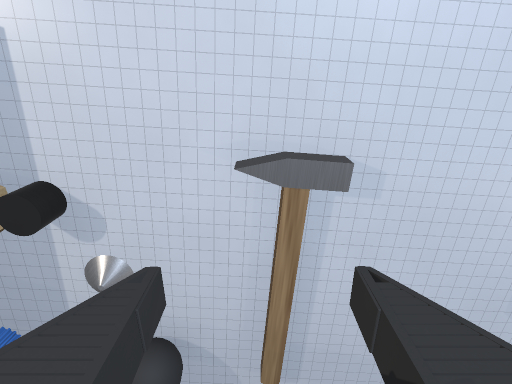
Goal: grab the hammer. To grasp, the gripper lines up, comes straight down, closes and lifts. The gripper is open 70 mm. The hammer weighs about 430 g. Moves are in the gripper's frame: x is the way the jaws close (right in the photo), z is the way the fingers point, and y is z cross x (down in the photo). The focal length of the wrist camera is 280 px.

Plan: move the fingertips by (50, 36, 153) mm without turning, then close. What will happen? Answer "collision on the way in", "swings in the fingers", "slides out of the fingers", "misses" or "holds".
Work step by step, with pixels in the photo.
Open fingertips: (273, 207) and (349, 206)
Their height above the table: 7 mm
Way in: clear.
The fingers overlap it by 11 mm from their tips.
Width at the pads: 24 mm
Once gripped, the pads press on it about 5° from head-on.
Weight: about 430 g
Center of mass: (298, 191), 17 mm horizontally from the middle of where it's gripped
The pads can hold that.
Answer: holds

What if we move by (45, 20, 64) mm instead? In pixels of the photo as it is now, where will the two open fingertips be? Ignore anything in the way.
(274, 241) and (389, 241)

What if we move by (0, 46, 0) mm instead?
(176, 372) and (339, 372)

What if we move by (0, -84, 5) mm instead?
(131, 31) and (382, 29)

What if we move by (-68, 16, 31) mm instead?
(51, 270) and (191, 270)

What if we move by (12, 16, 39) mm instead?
(213, 260) and (348, 260)
